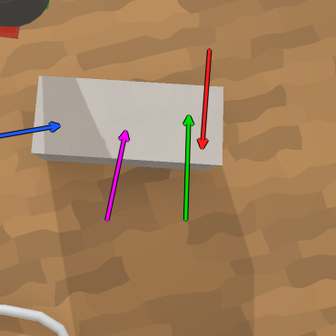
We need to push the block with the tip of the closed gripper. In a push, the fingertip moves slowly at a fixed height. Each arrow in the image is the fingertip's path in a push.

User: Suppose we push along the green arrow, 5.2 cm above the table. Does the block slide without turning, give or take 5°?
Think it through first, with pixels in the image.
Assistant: The push goes from (185, 219) to (188, 116).
In the image, it goes mostly up.
The center of mass is at (127, 127). Projected to the push's height, it's at (128, 121).
The push's line passes right of the center of mass.
Pushing up, right of the center of mass, turns it counterclockwise.
Answer: No.
